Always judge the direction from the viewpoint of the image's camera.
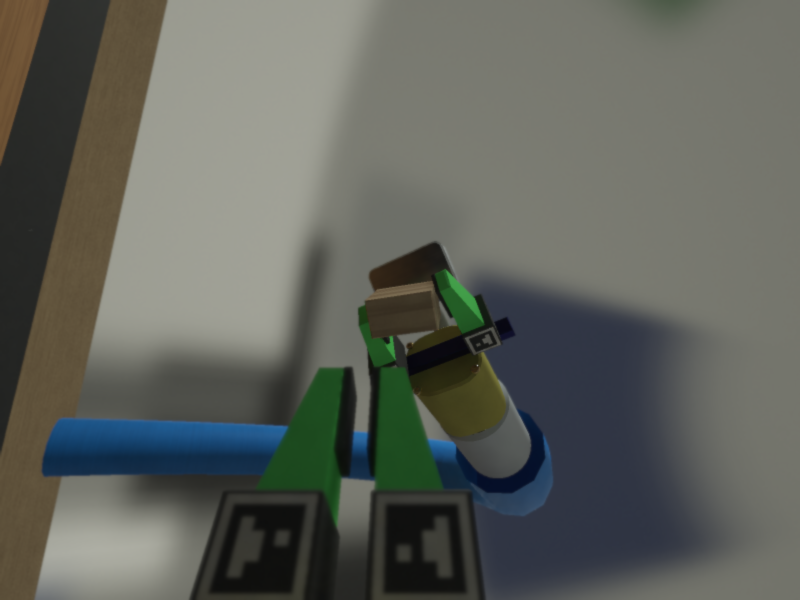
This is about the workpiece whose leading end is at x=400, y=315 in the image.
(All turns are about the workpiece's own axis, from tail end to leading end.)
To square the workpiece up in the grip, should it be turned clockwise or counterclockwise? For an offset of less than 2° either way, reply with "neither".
Counterclockwise
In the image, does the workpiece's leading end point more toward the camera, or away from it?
Toward
